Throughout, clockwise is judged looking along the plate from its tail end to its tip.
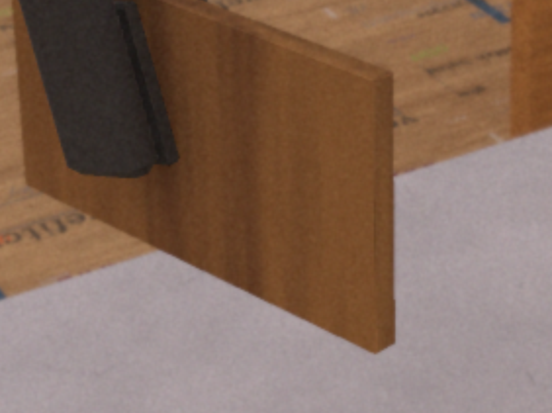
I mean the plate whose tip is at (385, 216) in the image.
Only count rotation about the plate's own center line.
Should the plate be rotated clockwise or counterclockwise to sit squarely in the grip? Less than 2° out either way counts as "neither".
Clockwise
